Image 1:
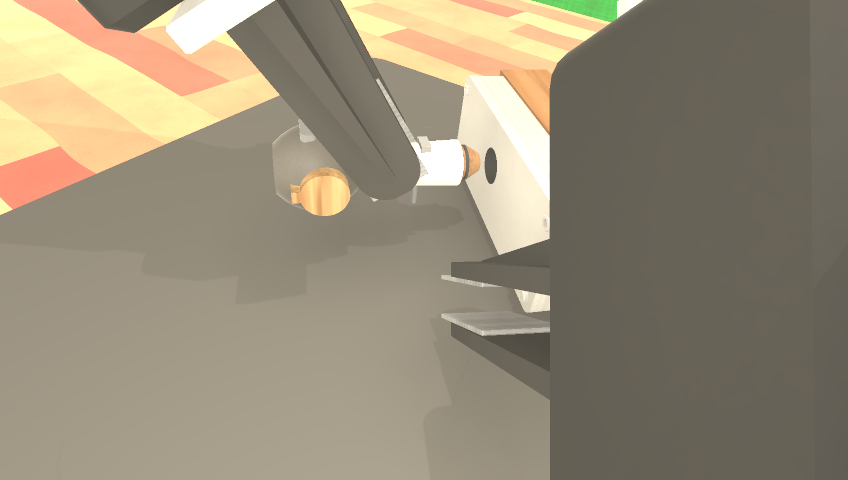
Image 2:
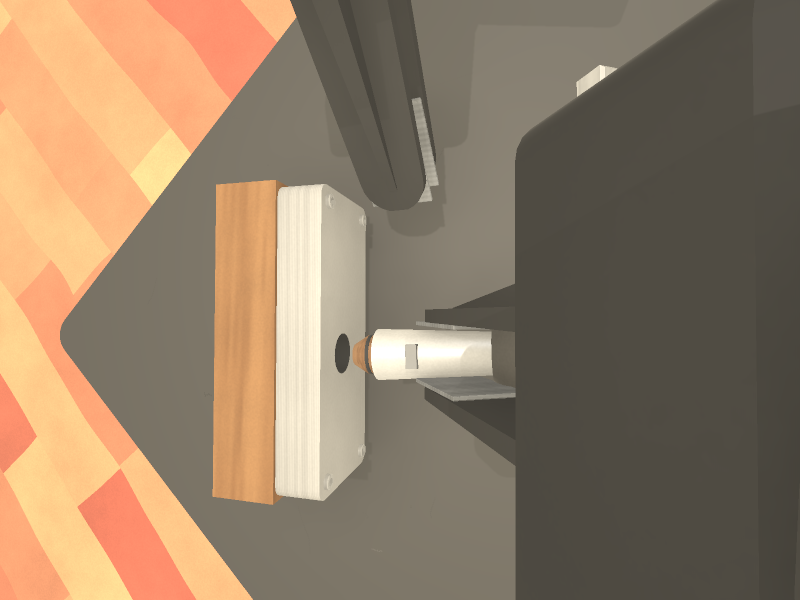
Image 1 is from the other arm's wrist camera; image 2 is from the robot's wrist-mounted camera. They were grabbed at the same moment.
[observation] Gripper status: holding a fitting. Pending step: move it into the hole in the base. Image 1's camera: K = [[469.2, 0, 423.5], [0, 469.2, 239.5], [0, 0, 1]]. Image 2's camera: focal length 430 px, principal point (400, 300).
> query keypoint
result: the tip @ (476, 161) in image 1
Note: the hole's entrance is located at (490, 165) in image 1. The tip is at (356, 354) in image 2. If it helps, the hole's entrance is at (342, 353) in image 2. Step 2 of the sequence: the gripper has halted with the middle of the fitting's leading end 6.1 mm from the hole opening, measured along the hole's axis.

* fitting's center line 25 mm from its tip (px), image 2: (424, 353)
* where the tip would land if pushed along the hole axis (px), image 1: (491, 161)
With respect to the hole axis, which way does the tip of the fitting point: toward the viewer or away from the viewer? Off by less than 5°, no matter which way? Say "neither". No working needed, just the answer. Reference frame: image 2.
neither
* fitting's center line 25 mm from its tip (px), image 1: (415, 163)
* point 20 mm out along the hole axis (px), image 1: (442, 167)
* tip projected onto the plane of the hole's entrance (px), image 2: (340, 353)
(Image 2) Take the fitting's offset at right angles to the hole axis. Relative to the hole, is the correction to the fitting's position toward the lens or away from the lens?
Away from the lens
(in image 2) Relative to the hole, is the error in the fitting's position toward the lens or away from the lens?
Toward the lens
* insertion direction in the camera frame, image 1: [0.98, -0.06, 0.20]
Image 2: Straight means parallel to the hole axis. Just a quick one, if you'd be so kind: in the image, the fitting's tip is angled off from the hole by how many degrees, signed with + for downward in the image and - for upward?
+2°
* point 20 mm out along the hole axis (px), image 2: (395, 354)
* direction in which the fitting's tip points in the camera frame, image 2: [-0.96, 0.04, 0.28]
